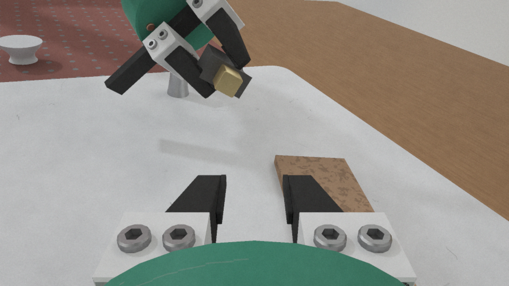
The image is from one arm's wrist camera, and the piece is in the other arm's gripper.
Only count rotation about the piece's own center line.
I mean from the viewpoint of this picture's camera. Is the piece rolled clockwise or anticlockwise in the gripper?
Anticlockwise
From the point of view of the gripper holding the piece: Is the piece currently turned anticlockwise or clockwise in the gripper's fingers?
Clockwise
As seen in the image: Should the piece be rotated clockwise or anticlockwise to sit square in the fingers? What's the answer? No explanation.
Clockwise
